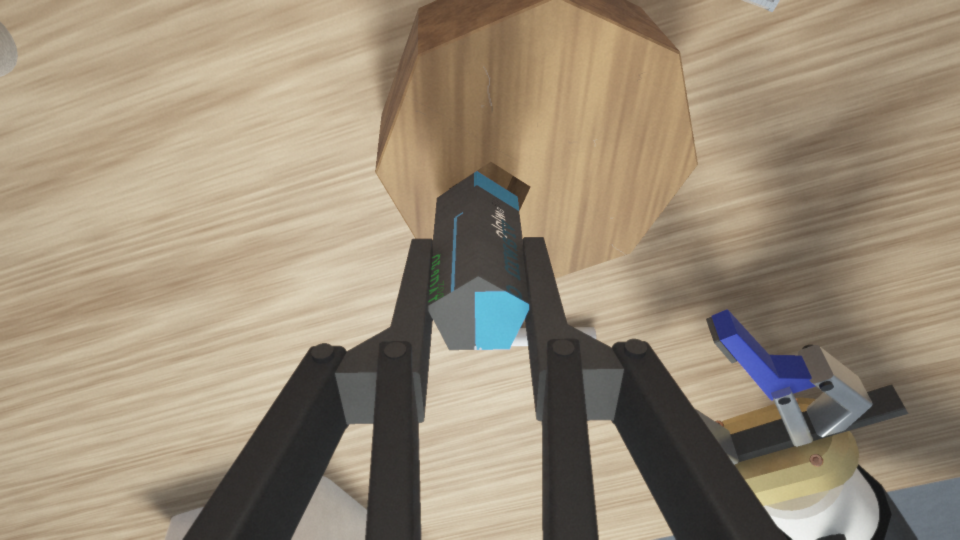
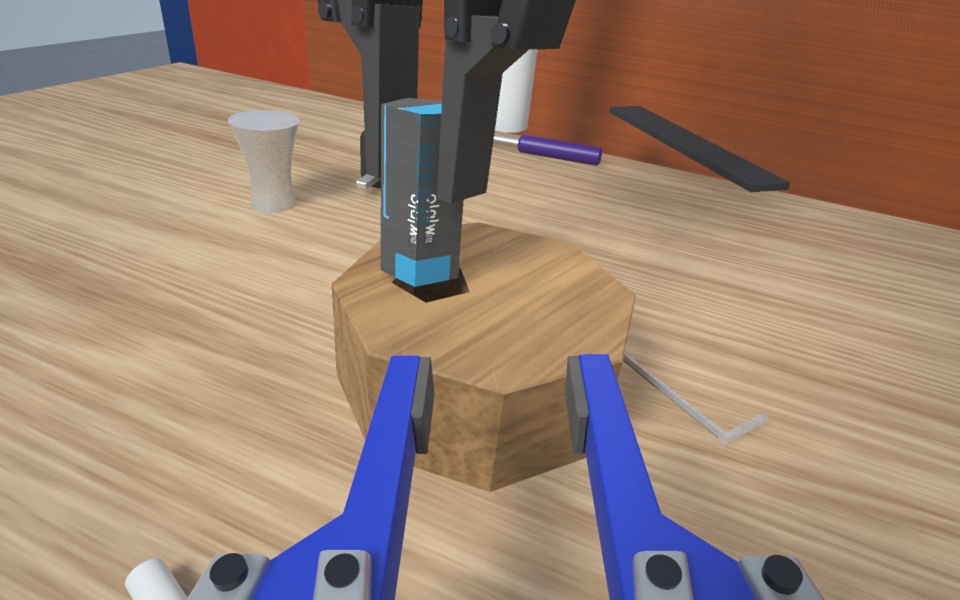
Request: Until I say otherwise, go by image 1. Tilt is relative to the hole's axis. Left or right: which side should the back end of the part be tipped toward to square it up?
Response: Right
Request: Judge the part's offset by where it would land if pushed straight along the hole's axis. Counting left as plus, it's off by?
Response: 4.4 mm
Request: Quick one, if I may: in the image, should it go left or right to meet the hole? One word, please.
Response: right
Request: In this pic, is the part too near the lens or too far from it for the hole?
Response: Too far
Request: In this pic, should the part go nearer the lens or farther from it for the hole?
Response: Nearer
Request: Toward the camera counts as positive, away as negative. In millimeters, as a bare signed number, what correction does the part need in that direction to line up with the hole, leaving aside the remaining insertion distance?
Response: 0.8
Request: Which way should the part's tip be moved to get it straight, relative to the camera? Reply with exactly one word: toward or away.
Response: toward
